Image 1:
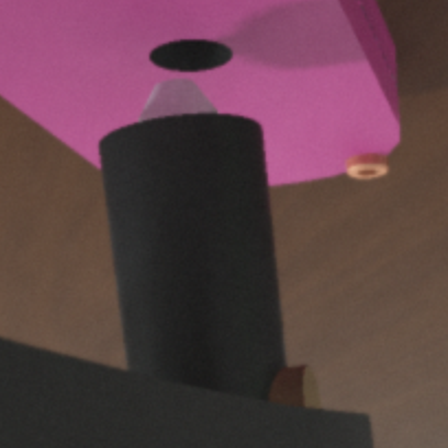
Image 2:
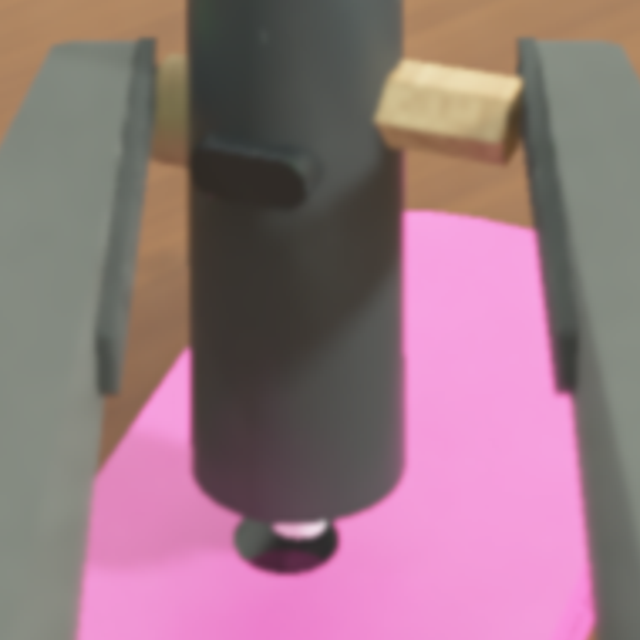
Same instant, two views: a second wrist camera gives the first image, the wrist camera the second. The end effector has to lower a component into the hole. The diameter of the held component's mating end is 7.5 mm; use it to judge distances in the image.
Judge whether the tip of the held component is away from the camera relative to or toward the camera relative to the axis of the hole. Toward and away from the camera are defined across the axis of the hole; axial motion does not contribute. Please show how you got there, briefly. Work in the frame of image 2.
Image 2: tip at x=298, y=520, hole at x=286, y=539
Image 1: tip at x=174, y=85, hole at x=191, y=56
Let g be the gap along the axis, d the offset away from image 2's camera, and s the offset to the right in image 2
s ≈ 0.9 mm
In image 2 it looks 1.3 mm out along the axis: 0.75 g + 0.66 d = 1.3
In image 1 it looks -1.6 mm across the axis (right is positive): 0.61 d - 0.79 s = -1.6
Solving: g = 3.0 mm, d = -1.5 mm
So: Toward

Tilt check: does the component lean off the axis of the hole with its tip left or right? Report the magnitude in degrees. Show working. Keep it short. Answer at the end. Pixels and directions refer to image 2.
Tip at x=298, y=520
30 mm back along its center line: x=295, y=146
If it were straight, that would be at x=306, y=167
The difference has a component of 10.6 px left
At about 15.35 px/mm, that's 10.6 / 15.35 = 0.7 mm
Its back end leans asin(0.7 / 30) = 1° that way, so its tip points right
So: 1° right

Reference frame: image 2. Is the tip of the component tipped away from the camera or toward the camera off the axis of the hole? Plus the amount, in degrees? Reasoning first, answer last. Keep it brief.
Tip at x=298, y=520
30 mm back along its center line: x=295, y=146
If it were straight, that would be at x=306, y=167
The difference has a component of 22.5 px away from the camera
At about 8.46 px/mm, that's 22.5 / 8.46 = 2.7 mm
Its back end leans asin(2.7 / 30) = 5° that way, so its tip points toward the camera
So: 5° toward
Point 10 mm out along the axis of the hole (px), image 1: x=195, y=158
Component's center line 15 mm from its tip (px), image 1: x=193, y=244
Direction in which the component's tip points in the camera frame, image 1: [-0.12, -0.99, 0.08]
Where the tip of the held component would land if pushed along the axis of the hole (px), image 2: x=298, y=553
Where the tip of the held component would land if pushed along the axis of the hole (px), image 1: x=173, y=53

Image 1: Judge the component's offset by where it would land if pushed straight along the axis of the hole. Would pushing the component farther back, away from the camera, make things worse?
No

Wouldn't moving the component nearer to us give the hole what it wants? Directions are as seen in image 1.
No

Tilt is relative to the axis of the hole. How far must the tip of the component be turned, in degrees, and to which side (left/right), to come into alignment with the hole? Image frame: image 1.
4 degrees, right

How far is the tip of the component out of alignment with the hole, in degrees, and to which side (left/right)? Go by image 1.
4 degrees, left
